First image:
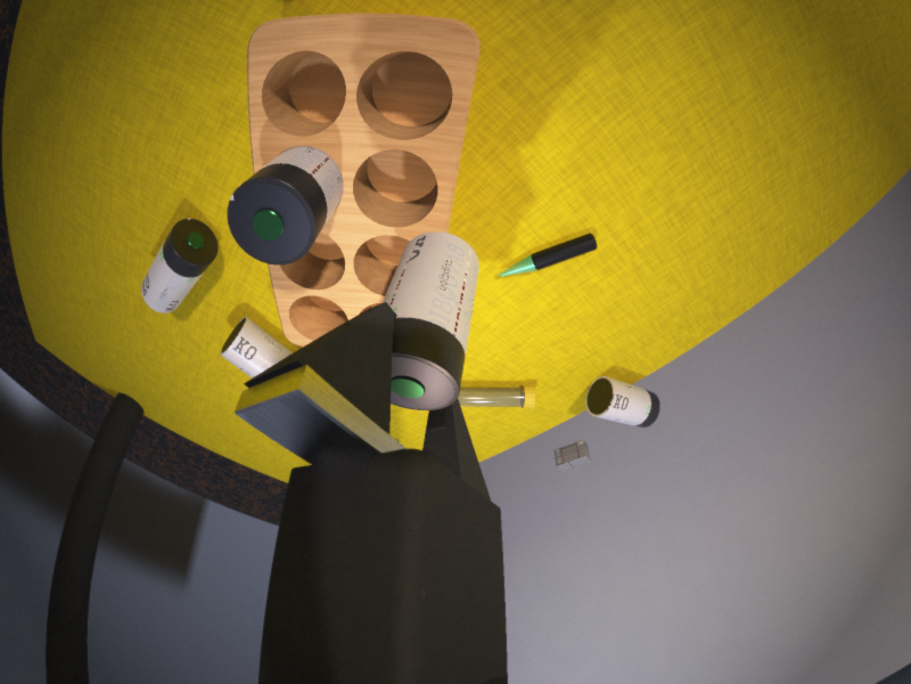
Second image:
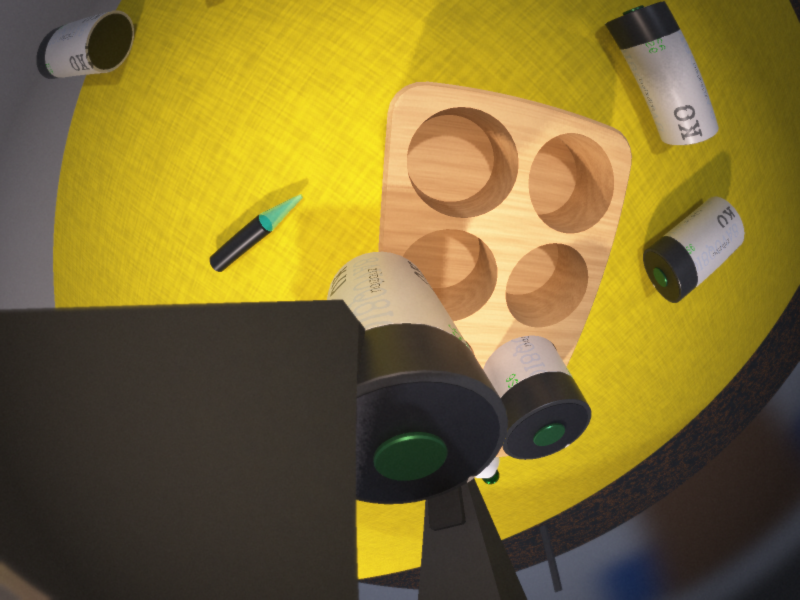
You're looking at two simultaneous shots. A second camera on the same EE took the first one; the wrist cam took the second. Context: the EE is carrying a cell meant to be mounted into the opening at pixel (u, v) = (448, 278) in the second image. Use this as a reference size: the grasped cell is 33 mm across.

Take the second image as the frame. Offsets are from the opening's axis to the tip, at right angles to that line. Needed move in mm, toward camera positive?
4 mm
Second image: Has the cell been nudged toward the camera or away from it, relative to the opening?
Away from it
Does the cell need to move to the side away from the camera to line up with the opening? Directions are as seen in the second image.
No
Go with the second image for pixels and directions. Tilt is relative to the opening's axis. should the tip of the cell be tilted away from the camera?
no
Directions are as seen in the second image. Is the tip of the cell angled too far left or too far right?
Too far left
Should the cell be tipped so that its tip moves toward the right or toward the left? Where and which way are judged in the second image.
Its tip should move toward the right.
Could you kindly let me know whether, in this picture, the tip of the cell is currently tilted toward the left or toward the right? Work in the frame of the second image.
The tip is tilted toward the left.
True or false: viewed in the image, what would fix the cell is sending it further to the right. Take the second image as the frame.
True
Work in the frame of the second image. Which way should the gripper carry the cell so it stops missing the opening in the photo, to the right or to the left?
It should carry it to the right.
